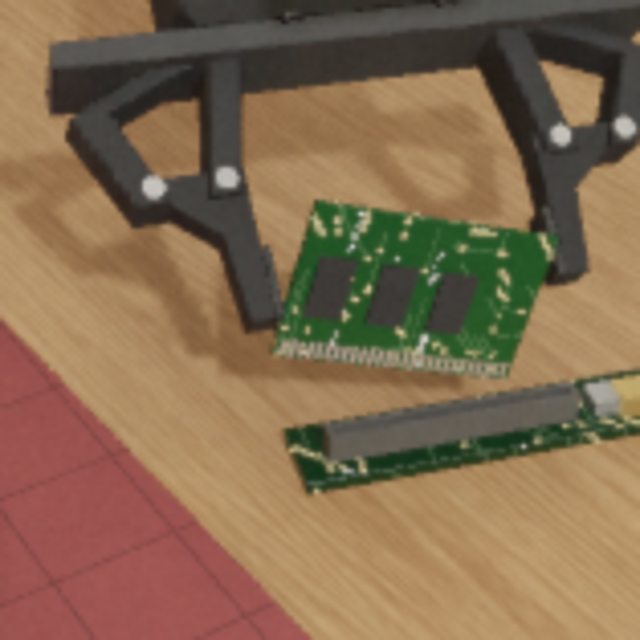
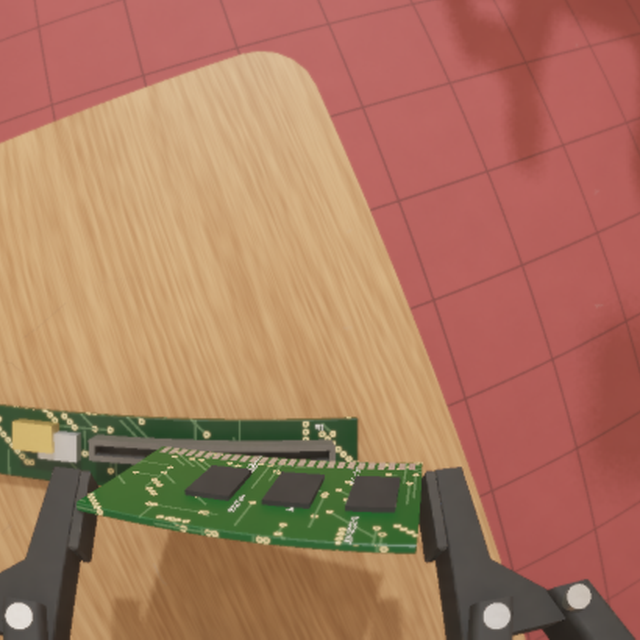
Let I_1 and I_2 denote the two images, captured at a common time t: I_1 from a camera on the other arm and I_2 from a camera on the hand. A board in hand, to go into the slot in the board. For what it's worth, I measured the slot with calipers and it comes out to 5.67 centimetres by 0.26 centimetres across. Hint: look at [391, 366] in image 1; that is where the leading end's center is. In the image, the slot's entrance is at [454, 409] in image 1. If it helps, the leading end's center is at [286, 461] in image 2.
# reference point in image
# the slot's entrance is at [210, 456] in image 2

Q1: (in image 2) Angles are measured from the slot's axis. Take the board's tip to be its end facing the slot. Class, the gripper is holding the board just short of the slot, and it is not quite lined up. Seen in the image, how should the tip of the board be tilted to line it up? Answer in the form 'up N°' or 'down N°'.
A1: down 8°
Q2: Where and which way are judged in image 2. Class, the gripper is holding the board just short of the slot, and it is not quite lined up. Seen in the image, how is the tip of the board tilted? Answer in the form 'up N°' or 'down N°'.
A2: up 8°
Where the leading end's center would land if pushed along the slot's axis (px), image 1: [386, 430]
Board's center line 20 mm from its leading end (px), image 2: [257, 499]
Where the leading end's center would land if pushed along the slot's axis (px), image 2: [282, 445]
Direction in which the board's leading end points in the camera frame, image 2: [0.29, 0.10, 0.95]
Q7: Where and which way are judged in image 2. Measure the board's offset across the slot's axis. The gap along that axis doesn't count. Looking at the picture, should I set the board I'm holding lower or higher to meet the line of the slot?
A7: lower
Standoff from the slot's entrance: 18.0 mm
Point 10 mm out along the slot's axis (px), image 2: [206, 466]
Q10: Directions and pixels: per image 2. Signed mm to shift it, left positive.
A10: 17.1 mm
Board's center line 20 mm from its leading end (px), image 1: [419, 282]
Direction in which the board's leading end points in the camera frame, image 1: [-0.26, 0.87, 0.41]
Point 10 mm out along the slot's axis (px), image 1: [458, 374]
